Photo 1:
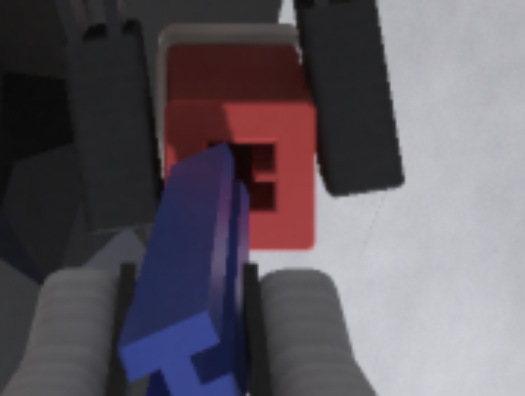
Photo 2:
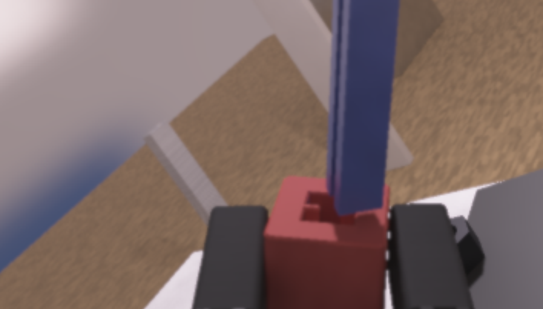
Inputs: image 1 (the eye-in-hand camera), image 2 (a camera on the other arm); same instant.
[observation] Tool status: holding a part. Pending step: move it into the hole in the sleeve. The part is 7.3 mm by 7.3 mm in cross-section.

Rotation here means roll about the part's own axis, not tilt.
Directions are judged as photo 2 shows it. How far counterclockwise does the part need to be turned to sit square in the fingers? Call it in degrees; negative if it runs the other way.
-23

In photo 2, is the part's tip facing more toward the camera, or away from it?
Away

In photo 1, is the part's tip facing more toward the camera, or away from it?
Away

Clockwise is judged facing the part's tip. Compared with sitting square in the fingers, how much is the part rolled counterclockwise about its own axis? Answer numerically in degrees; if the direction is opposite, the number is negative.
-23
